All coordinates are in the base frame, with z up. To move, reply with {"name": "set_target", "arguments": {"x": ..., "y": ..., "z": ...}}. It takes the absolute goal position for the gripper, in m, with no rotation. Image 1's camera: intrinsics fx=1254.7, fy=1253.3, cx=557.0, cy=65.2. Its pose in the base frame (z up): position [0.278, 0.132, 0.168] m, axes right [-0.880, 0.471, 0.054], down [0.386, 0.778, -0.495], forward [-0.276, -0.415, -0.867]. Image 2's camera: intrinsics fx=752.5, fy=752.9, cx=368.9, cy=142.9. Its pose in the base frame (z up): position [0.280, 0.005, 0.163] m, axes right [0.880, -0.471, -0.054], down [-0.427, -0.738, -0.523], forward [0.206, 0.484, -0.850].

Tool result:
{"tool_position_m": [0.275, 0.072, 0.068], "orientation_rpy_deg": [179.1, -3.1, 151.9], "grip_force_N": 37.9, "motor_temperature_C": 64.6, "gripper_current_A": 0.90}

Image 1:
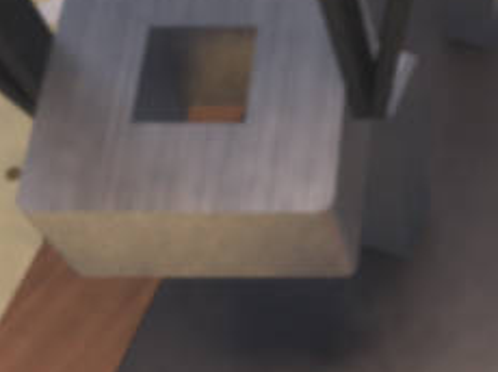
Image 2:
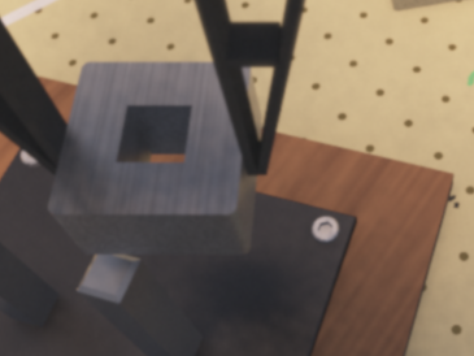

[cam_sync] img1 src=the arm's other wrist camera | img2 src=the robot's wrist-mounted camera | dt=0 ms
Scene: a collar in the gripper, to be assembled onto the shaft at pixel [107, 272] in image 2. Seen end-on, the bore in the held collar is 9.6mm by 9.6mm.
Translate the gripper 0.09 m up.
{"name": "set_target", "arguments": {"x": 0.275, "y": 0.072, "z": 0.158}}

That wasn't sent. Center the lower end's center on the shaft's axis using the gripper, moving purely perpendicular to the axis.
{"name": "set_target", "arguments": {"x": 0.259, "y": 0.066, "z": 0.068}}
